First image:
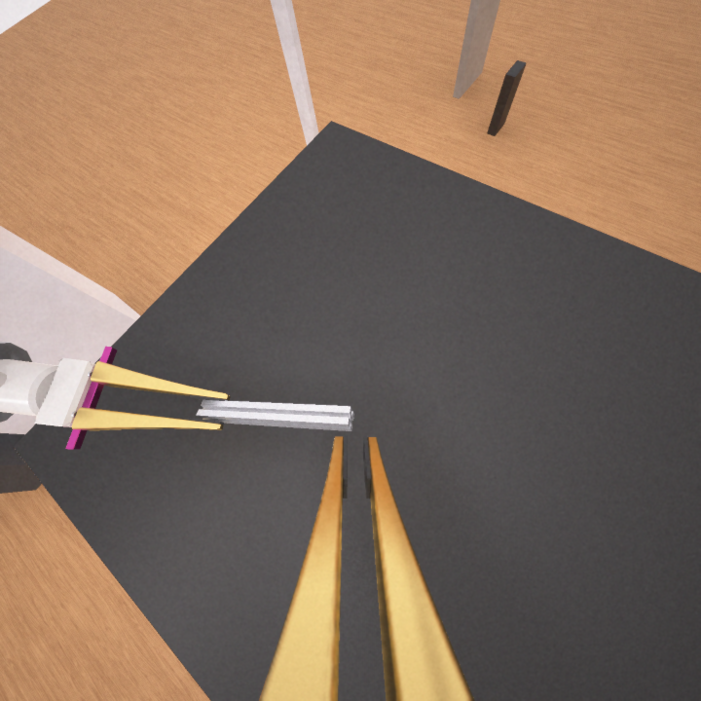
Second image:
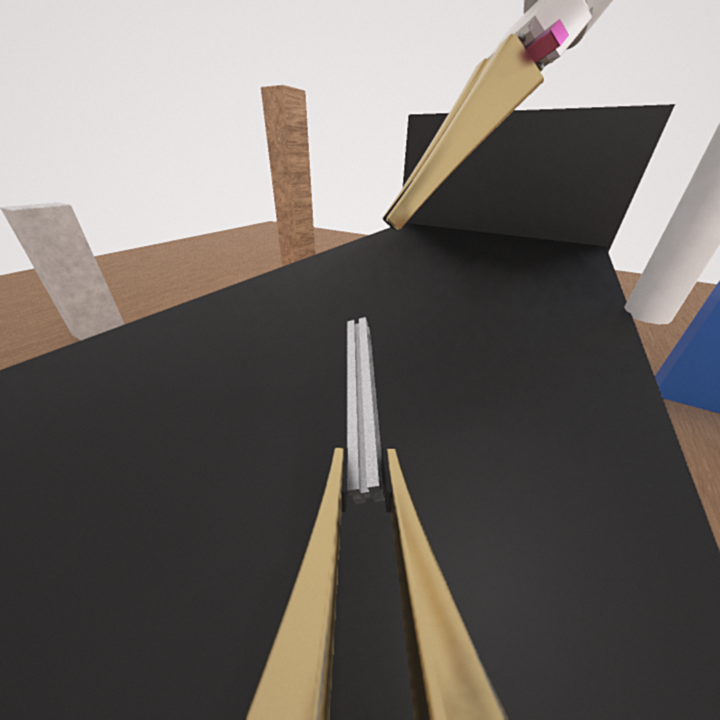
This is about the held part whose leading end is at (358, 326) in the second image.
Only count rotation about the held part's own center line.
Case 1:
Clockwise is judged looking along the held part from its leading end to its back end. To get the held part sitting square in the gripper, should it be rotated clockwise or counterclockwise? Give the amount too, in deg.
counterclockwise, 16 degrees

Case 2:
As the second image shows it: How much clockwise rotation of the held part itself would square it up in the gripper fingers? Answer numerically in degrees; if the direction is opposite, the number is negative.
16

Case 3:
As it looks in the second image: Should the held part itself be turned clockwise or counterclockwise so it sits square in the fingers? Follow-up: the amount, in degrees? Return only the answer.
clockwise, 16 degrees

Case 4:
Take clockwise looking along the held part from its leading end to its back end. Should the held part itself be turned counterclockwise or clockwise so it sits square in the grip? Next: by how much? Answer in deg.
counterclockwise, 16 degrees
